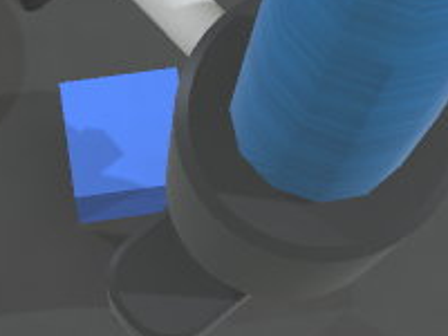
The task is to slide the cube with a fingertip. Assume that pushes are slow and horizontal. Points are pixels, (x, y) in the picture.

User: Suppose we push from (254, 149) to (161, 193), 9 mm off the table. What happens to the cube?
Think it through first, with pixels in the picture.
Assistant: In the picture, it goes mostly left.
The center of mass is at (126, 148). Projected to the push's height, it's at (126, 158).
The push's line passes below the center of mass.
Pushing left, below the center of mass, turns it clockwise.
Answer: It slides, and turns clockwise by about 45° (seen from above).
